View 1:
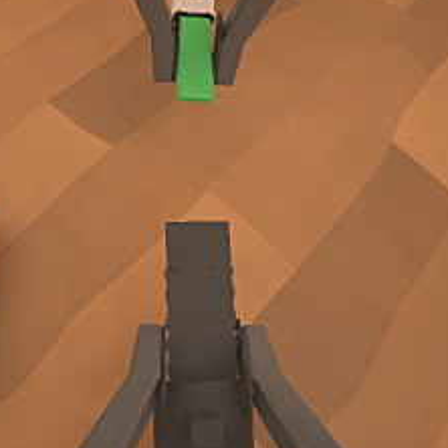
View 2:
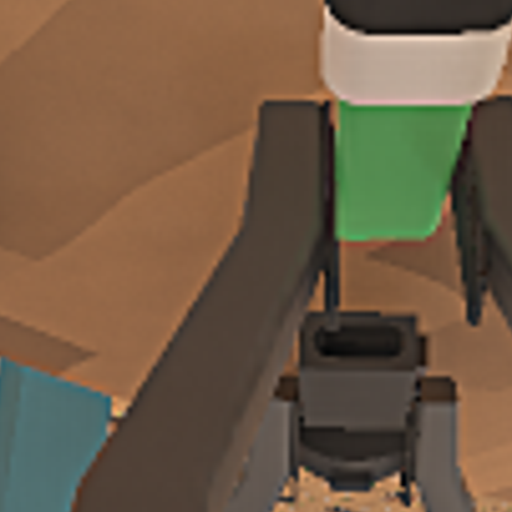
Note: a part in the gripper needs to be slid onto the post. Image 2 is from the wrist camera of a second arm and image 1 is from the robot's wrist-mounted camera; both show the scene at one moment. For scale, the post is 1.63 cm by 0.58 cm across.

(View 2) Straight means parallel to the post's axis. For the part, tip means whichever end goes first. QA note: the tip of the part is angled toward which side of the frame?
Left

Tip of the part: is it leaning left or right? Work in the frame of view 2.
Left.

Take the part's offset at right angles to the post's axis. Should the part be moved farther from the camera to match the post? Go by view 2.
Yes

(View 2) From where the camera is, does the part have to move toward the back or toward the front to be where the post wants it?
back

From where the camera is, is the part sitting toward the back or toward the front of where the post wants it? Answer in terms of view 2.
front
